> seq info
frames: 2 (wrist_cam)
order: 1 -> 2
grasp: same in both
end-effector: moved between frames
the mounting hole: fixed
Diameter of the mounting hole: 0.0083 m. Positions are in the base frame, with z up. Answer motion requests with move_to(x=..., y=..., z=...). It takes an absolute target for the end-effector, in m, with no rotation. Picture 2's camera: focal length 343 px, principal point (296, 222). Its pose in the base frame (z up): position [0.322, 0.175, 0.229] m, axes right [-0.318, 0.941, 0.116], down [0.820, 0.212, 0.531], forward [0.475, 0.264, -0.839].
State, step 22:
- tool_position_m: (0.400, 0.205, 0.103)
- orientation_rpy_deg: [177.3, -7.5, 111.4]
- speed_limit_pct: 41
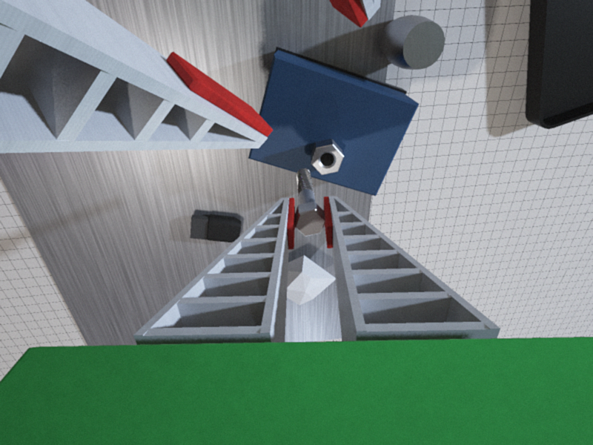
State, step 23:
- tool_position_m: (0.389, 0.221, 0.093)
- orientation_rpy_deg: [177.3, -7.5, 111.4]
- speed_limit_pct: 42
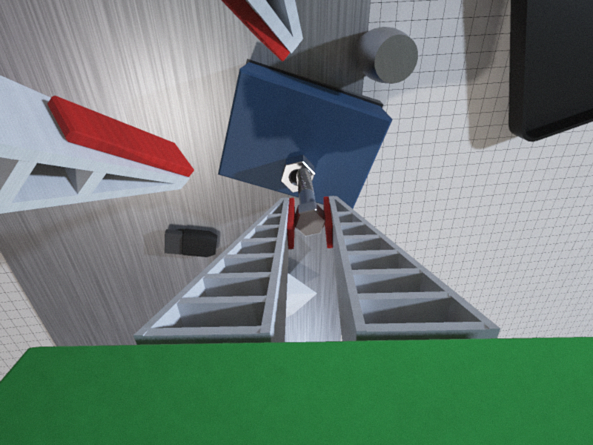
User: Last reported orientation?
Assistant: [177.3, -7.5, 111.4]
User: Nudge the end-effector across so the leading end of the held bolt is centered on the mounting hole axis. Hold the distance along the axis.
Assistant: move_to(x=0.392, y=0.219, z=0.093)
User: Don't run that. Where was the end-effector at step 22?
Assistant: (0.400, 0.205, 0.103)
